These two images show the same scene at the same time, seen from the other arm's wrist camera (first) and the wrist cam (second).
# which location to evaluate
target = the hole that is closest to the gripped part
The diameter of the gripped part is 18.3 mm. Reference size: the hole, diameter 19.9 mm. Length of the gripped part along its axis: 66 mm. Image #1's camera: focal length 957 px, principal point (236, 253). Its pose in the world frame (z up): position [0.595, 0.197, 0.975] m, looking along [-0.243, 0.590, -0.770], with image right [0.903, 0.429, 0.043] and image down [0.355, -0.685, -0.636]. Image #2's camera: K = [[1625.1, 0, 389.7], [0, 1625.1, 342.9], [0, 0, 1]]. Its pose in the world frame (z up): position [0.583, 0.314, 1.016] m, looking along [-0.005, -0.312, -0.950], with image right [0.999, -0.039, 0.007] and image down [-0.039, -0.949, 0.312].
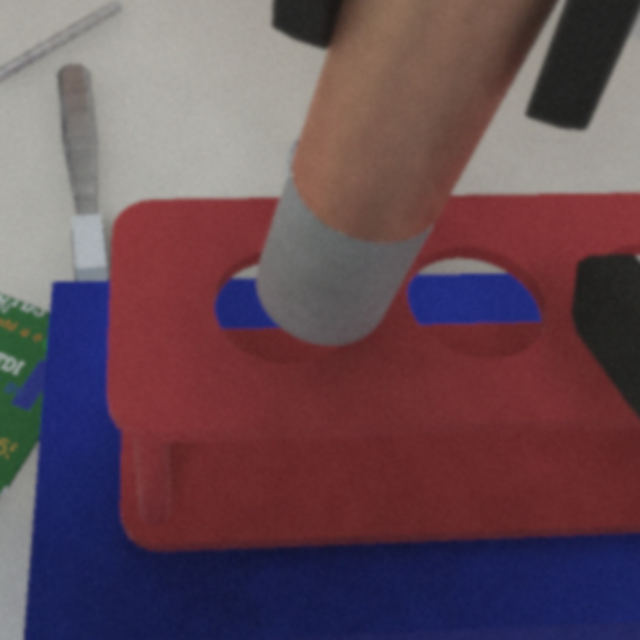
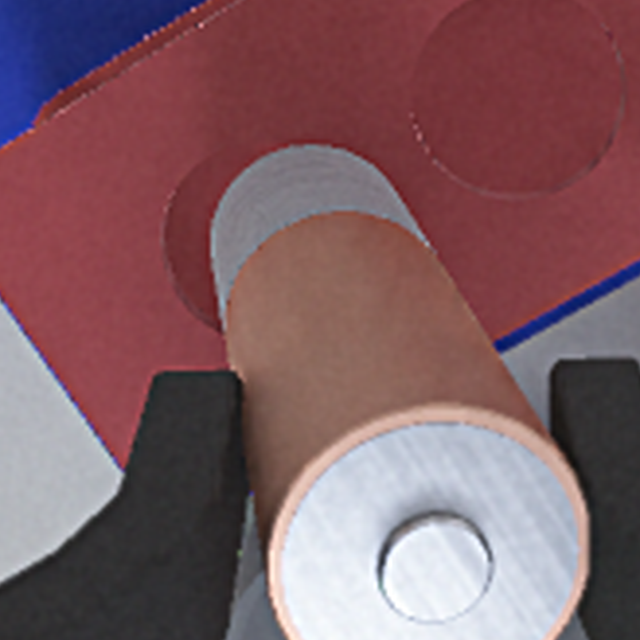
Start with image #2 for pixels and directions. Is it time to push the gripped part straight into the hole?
No. Swing the gripped part's back end 8° left, pivoting on its tip. Shift the gripped part 4.4 mm left and 1.6 mm down in the image. Then guide it straight in.
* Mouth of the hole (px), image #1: (284, 304)
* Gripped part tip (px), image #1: (321, 288)
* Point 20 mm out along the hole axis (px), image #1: (297, 208)
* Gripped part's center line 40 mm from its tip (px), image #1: (411, 81)
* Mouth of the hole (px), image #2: (265, 245)
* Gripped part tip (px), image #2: (309, 241)
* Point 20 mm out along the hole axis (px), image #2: (249, 306)
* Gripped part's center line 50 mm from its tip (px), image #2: (391, 454)
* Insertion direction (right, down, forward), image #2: [-0.01, -0.31, 0.95]
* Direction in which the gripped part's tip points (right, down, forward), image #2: [-0.15, -0.33, 0.93]
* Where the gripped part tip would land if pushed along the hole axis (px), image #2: (311, 229)
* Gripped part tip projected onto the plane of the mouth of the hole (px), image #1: (317, 308)
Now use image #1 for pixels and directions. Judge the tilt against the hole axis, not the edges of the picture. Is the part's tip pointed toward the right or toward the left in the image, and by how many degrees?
Toward the left, 7°
